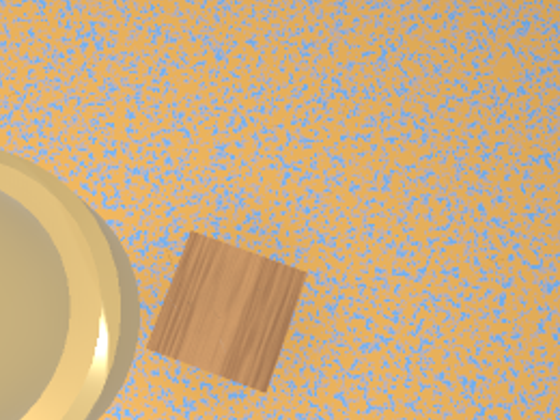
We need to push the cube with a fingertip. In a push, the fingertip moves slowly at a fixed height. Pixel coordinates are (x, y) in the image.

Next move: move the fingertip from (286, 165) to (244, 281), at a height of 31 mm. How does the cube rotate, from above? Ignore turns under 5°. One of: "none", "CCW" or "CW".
none
